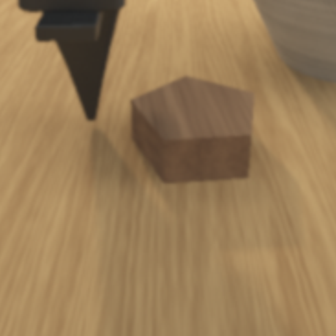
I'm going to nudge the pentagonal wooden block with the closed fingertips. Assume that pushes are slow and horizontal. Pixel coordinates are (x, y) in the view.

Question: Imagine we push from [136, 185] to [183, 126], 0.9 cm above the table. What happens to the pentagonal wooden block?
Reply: It slides, and turns clockwise by about 15° (seen from above).
